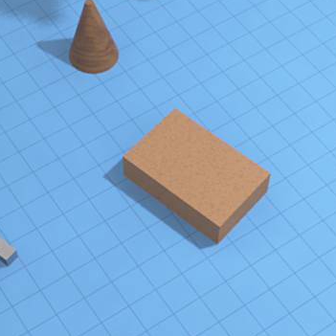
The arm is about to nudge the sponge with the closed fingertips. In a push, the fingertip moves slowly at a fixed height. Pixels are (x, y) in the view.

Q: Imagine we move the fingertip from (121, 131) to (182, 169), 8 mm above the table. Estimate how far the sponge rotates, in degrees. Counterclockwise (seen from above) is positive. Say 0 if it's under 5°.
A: 0
